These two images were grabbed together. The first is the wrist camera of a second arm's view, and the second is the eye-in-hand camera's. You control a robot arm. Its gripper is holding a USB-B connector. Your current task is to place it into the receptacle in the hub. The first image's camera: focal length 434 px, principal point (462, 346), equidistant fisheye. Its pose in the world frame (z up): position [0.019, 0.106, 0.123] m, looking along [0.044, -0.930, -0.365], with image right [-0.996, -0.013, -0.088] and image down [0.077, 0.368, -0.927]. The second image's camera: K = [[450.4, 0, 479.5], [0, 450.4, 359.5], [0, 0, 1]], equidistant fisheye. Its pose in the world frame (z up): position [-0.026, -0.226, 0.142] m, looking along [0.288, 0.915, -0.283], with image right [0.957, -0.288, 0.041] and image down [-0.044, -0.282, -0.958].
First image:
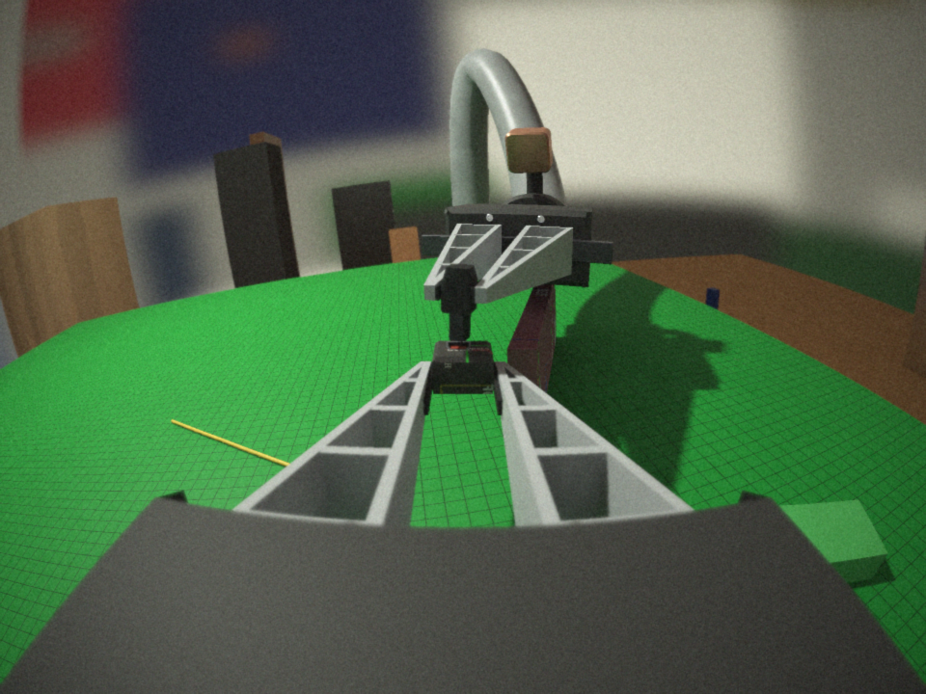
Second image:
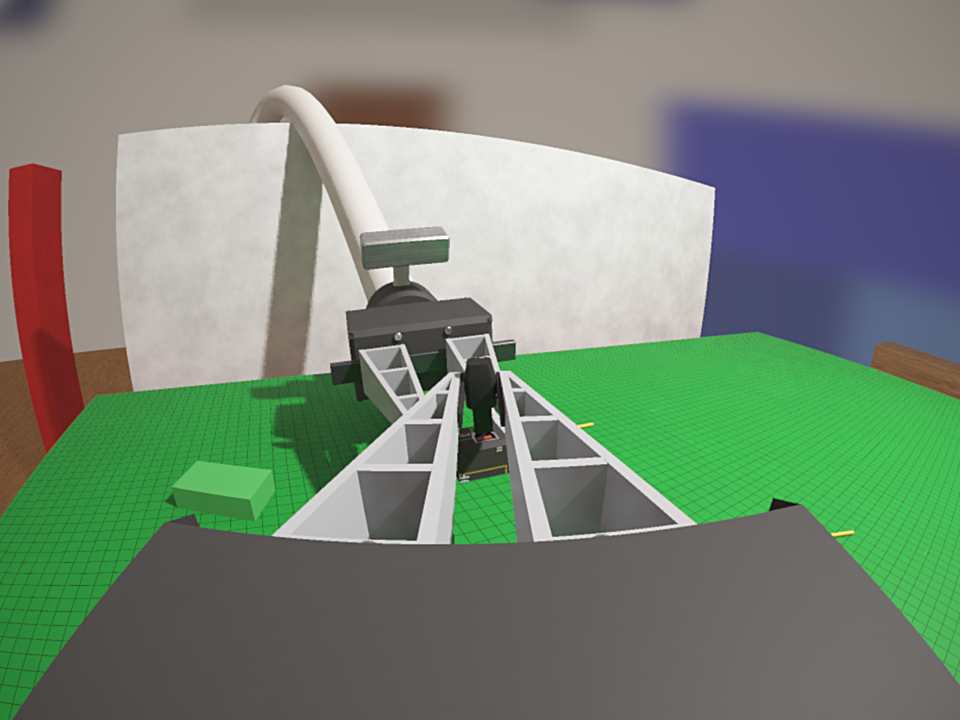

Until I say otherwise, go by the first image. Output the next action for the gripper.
Turn the USB-B connector 17° counterclockwise, as seen from its tail end. Then slide it straight in.
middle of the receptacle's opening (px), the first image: (458, 345)
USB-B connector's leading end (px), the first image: (458, 338)
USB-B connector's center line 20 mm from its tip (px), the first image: (459, 291)
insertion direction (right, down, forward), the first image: [0.00, 0.93, 0.37]
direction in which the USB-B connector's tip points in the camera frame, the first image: [-0.03, 0.93, 0.37]
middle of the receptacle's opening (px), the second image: (484, 436)
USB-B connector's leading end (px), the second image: (483, 428)
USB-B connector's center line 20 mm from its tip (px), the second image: (480, 385)
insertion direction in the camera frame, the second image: [0.04, 0.95, 0.31]
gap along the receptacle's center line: 3 mm
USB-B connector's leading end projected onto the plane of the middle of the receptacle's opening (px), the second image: (484, 435)
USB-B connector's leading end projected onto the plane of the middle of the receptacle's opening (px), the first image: (458, 345)
